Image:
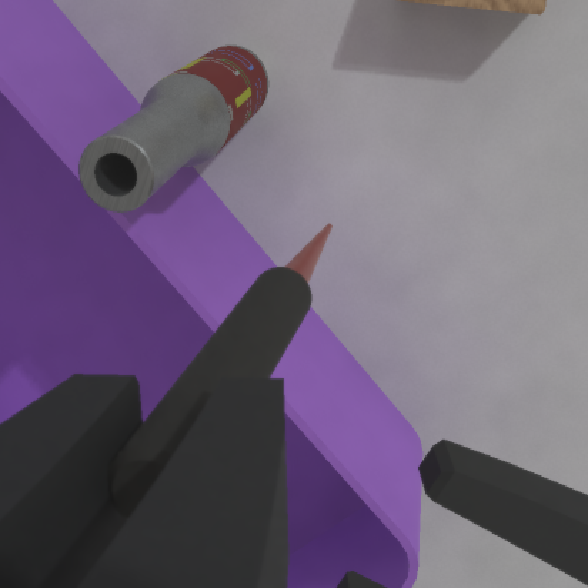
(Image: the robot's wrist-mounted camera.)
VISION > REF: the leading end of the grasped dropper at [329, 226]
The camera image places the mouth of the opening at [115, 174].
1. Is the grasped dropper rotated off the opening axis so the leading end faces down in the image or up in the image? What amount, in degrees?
down, 1°

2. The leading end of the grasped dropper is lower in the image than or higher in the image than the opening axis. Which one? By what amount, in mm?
lower, 9.0 mm

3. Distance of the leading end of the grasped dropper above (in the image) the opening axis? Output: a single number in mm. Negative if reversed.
-9.0

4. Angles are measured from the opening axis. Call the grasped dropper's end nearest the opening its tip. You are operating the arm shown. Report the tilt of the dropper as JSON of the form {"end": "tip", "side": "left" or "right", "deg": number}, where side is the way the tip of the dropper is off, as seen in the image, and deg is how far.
{"end": "tip", "side": "right", "deg": 4}

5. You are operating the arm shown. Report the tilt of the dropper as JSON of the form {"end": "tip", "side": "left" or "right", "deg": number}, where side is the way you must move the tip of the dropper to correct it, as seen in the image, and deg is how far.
{"end": "tip", "side": "left", "deg": 4}

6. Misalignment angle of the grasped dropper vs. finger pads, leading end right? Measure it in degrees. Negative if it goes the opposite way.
+3
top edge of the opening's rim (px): [113, 152]
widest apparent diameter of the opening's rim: 45 px
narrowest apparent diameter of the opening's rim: 41 px
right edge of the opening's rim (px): [137, 175]
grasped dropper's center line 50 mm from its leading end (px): [276, 304]
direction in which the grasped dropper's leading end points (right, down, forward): [0.15, -0.40, 0.90]
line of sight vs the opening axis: 20°

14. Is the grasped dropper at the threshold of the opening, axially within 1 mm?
yes
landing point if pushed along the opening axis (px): [329, 226]
